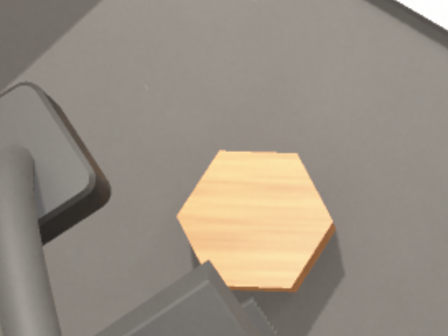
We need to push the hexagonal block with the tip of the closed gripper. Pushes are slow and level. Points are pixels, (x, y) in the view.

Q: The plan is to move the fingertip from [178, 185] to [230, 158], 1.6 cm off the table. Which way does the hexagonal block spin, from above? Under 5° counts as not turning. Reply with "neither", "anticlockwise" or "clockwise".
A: clockwise

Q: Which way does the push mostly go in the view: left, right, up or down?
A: right
